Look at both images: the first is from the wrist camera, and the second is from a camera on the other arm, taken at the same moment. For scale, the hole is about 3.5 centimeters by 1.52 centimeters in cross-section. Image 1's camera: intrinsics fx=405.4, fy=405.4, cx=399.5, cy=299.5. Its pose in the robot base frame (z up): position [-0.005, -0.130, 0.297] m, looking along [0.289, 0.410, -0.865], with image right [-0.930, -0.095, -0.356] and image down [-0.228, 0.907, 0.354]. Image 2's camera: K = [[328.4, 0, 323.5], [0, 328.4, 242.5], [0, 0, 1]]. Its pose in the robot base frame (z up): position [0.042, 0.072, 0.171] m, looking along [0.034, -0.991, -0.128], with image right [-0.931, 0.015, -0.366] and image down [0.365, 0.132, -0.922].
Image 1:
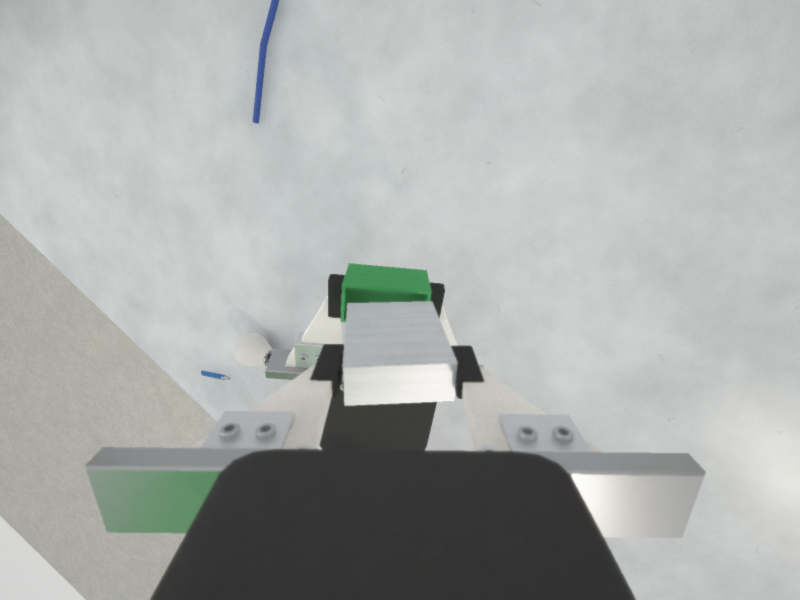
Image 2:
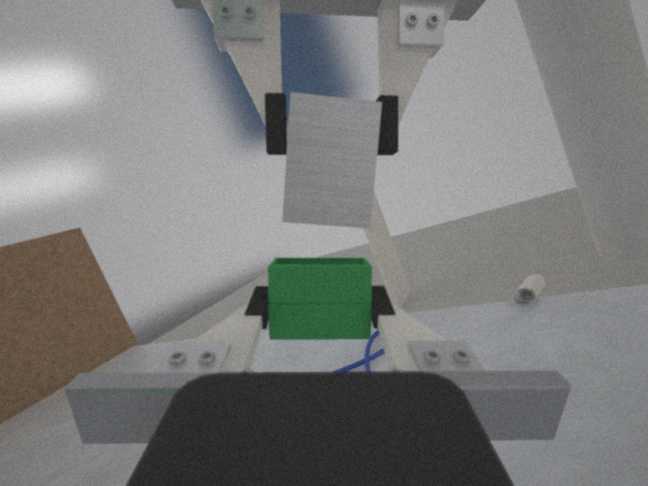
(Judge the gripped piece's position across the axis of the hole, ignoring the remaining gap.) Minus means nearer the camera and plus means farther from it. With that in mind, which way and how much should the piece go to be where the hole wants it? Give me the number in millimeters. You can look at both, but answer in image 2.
-2 mm

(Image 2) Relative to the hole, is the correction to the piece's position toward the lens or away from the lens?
Toward the lens

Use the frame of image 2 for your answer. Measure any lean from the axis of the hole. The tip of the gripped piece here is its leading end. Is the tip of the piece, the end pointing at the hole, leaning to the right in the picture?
No

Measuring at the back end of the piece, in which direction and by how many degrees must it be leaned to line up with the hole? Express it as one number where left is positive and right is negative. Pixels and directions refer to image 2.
+4°

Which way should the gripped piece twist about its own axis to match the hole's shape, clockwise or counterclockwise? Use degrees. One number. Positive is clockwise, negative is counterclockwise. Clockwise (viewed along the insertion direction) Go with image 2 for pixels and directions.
5

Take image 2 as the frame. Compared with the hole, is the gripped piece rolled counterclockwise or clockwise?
counterclockwise

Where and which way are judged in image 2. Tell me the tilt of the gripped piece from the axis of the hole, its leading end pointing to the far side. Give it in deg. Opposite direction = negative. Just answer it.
-1

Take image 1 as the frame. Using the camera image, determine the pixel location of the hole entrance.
(385,307)

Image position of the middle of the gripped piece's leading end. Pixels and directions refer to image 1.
(390,317)

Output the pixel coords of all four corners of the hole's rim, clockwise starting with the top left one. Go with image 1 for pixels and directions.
(345,287), (427,294), (423,326), (343,319)

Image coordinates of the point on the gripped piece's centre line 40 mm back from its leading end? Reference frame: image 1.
(398,373)

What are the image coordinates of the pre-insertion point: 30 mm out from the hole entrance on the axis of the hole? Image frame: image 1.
(383,341)

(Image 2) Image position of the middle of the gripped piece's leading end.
(325,224)

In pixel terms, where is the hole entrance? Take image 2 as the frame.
(320,261)

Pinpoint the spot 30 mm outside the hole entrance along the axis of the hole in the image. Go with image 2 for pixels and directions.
(320,183)

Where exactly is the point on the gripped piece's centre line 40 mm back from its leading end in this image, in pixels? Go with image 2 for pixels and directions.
(333,119)

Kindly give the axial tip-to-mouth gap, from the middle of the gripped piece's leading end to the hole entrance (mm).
14 mm

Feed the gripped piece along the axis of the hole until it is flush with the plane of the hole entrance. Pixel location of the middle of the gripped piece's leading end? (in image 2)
(325,260)

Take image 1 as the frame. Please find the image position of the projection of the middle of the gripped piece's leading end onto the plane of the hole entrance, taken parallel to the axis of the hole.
(390,303)

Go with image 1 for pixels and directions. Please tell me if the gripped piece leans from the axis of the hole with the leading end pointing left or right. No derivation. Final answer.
left

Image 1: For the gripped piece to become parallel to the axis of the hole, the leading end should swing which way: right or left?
right
